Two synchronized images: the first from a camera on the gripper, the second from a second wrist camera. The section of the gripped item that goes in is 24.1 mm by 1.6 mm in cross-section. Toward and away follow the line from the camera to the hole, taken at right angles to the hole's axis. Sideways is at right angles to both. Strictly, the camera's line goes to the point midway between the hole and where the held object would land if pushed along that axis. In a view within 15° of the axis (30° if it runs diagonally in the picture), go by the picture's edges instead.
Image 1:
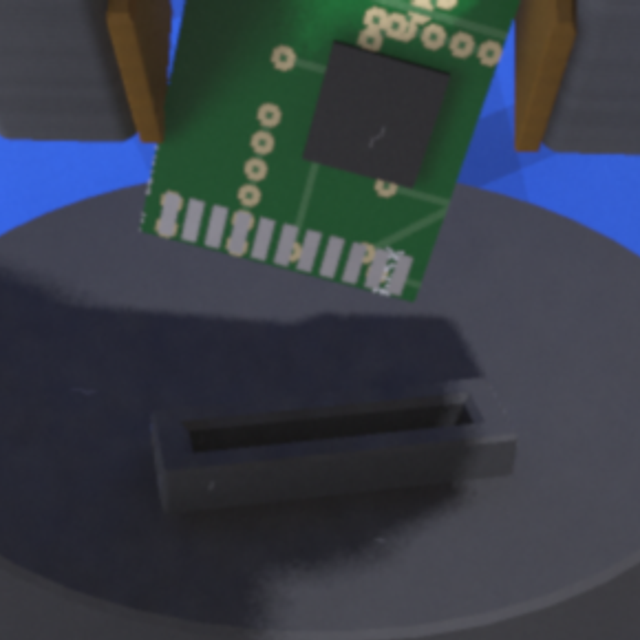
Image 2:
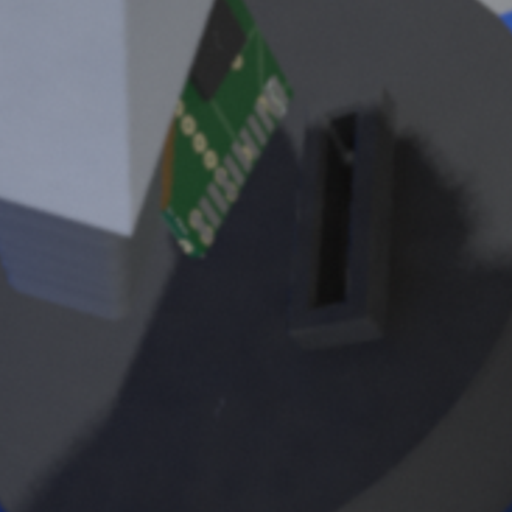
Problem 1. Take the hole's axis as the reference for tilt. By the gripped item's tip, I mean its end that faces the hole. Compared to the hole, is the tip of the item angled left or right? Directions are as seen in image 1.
Left.
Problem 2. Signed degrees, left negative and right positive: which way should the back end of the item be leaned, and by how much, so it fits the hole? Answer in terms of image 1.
-14°
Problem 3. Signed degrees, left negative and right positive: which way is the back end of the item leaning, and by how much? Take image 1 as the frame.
+14°
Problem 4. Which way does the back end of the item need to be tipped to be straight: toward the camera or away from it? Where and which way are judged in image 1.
The back end needs to be tipped toward the camera.
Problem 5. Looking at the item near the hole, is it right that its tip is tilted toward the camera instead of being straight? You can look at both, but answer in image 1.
Yes
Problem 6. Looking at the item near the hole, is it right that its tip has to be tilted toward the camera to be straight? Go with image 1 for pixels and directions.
No
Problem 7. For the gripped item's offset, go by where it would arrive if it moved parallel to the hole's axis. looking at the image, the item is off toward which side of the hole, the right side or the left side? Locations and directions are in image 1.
the left side
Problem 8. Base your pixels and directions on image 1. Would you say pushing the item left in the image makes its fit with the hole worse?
Yes
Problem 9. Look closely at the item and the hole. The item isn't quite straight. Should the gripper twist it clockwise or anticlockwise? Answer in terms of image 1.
anticlockwise
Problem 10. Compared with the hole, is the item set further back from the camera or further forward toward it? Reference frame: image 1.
Further back
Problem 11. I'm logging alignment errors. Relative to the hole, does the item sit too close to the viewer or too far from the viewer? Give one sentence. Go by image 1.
It sits too far from the viewer.
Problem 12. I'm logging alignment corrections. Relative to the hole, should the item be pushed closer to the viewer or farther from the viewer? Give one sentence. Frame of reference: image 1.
It should be pushed closer to the viewer.
